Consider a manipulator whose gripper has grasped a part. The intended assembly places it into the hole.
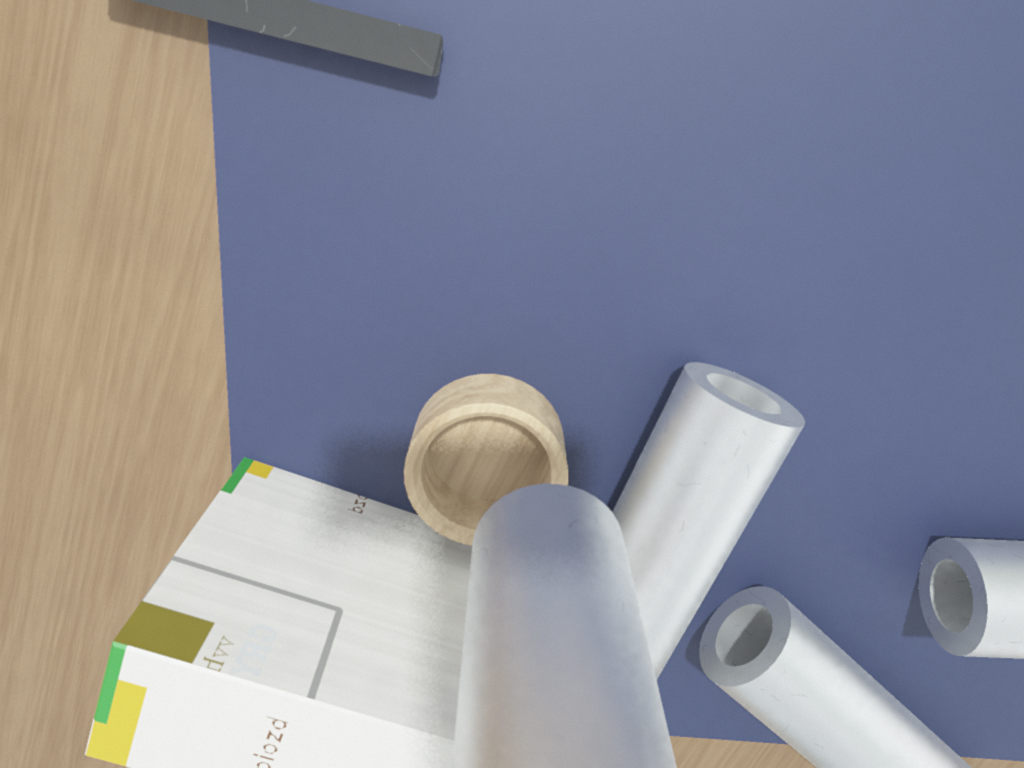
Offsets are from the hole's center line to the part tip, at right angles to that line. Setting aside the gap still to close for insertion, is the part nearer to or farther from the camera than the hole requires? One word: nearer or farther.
nearer
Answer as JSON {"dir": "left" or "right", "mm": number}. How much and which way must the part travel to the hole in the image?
{"dir": "left", "mm": 15.7}
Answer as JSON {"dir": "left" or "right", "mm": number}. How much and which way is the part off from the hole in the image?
{"dir": "right", "mm": 15.7}
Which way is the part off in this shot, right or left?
It's off to the right.
